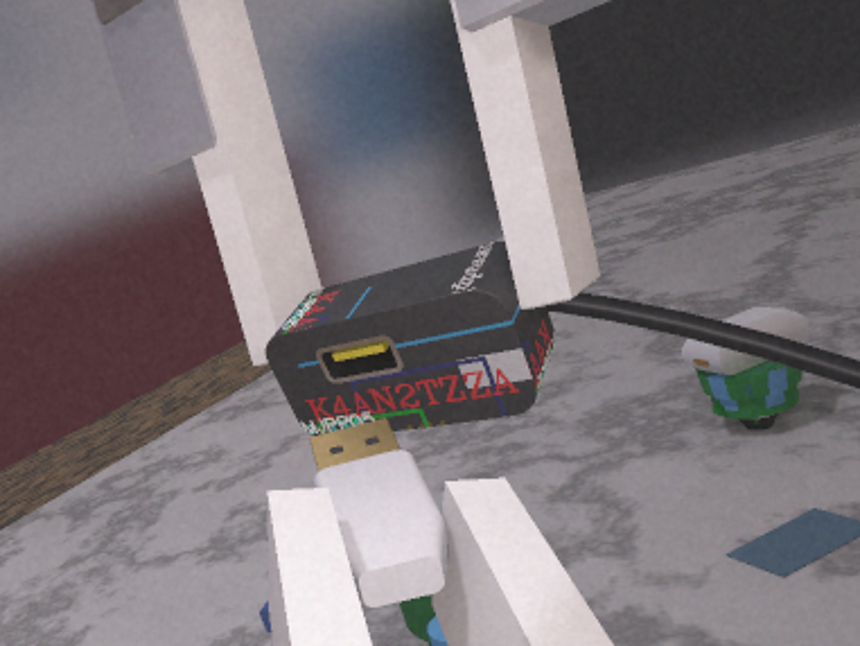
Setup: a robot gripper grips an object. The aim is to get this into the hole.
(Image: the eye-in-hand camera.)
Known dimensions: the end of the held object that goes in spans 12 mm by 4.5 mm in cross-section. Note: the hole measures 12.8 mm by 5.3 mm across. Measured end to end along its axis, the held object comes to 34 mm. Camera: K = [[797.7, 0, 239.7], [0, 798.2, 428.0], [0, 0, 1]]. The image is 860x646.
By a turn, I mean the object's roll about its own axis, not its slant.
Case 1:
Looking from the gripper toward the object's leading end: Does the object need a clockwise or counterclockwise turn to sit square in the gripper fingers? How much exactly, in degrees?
clockwise, 13 deg
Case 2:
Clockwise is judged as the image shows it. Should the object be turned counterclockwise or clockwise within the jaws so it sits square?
clockwise
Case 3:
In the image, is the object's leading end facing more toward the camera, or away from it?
away
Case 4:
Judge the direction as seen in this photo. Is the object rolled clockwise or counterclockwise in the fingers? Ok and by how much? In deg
counterclockwise, 13 deg
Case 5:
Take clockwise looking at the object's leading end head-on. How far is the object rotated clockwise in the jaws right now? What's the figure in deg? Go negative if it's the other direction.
13
